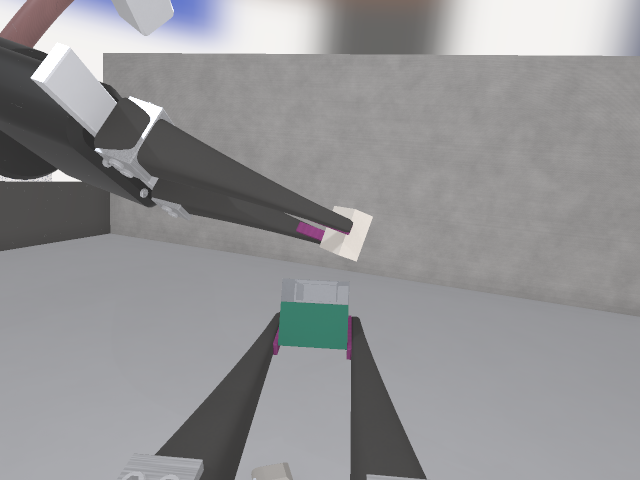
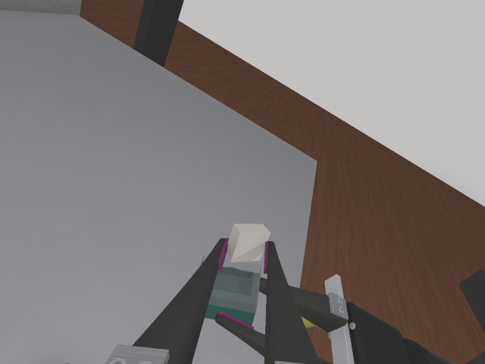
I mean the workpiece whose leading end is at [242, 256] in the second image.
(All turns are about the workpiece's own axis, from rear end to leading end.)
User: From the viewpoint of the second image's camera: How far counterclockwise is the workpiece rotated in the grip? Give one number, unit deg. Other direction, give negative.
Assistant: 32
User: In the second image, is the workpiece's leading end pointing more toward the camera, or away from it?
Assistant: away
